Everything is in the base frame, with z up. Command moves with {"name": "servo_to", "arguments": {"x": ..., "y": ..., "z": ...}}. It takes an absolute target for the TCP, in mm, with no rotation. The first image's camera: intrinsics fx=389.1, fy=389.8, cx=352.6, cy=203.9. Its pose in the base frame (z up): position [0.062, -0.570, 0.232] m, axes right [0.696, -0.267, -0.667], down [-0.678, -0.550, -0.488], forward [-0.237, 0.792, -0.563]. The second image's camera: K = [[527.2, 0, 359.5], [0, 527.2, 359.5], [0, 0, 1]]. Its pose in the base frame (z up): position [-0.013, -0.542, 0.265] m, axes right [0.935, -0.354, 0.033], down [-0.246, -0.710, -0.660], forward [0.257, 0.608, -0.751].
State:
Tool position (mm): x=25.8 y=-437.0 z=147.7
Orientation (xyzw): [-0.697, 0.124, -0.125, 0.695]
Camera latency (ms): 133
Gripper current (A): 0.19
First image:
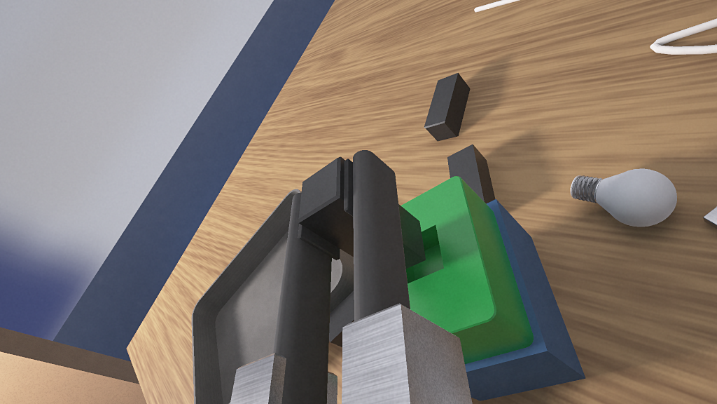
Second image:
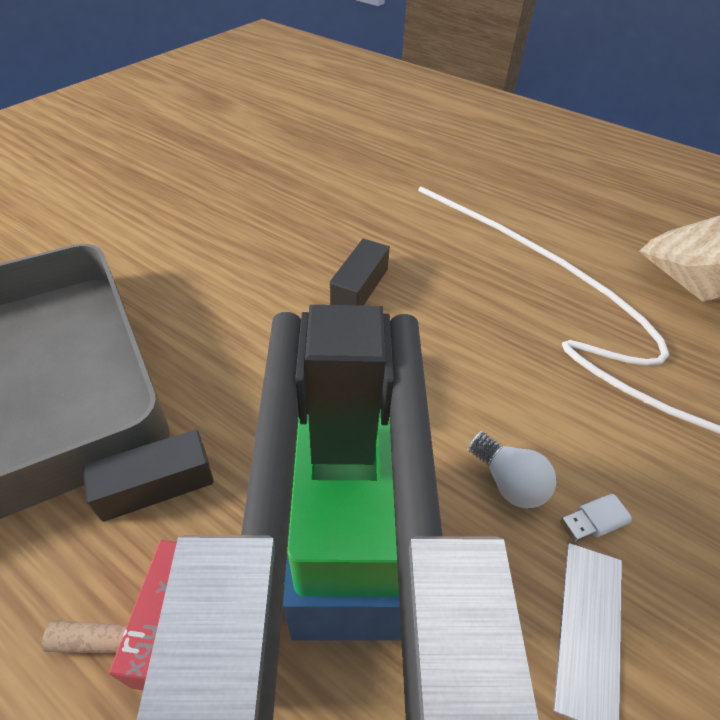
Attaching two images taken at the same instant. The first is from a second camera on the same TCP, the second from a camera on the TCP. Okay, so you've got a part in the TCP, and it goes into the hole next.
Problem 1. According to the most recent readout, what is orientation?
[-0.697, 0.124, -0.125, 0.695]

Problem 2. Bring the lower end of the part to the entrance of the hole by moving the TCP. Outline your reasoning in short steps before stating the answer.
Now at x=25.8 y=-437.0 z=147.7
Move by x=1.4 y=0.4 z=-9.1
x: 25.8 + 1.4 = 27.2
y: -437.0 + 0.4 = -436.6
z: 147.7 - 9.1 = 138.6
=> {"name": "servo_to", "arguments": {"x": 27.2, "y": -436.6, "z": 138.6}}
